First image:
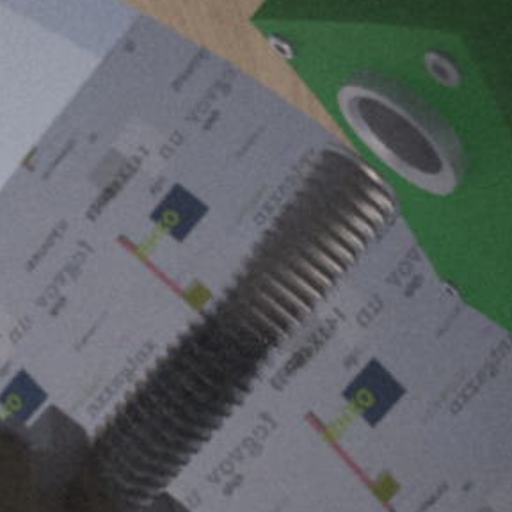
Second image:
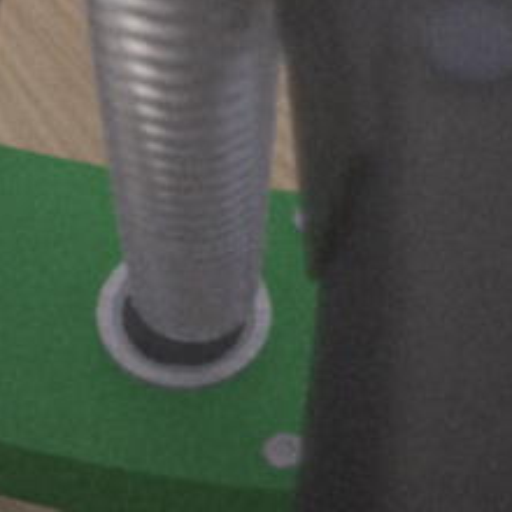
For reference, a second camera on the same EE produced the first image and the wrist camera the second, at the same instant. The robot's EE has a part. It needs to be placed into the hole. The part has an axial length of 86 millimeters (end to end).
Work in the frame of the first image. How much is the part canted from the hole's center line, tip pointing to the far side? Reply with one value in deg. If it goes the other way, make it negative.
-2
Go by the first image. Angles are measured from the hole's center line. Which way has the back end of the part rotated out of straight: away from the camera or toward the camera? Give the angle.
Away from the camera, 2°
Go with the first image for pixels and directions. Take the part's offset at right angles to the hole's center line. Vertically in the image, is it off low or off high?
High
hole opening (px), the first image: (395, 141)
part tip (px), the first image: (362, 174)
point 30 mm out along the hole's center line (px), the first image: (284, 280)
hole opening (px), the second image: (184, 311)
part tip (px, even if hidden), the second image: (195, 291)
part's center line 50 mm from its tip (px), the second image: (187, 61)
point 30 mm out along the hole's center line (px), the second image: (190, 218)
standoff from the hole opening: 8.7 mm
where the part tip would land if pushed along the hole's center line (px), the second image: (193, 313)
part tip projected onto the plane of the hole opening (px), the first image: (392, 135)
